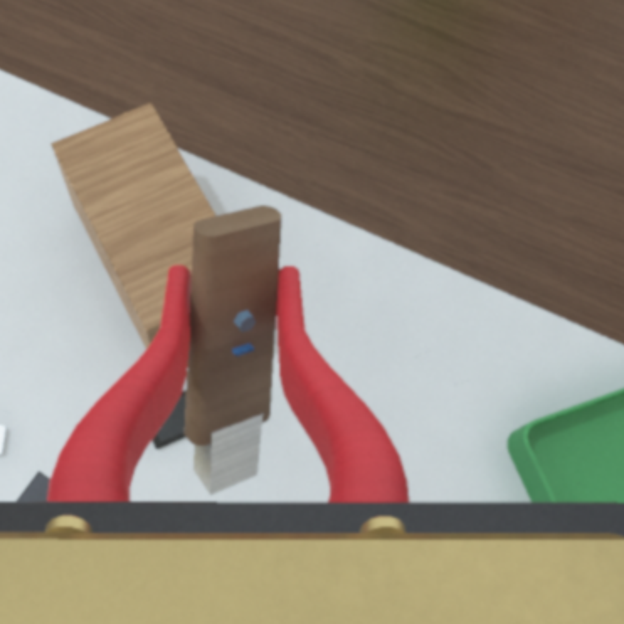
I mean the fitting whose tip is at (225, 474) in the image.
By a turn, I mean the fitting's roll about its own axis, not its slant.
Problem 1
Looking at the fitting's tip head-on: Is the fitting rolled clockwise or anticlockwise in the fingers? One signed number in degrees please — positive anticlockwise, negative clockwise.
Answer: -31
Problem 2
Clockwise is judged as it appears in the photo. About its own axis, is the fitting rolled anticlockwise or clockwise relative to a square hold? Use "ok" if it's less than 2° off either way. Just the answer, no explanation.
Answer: anticlockwise
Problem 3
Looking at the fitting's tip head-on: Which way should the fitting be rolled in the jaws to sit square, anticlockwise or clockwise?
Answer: anticlockwise
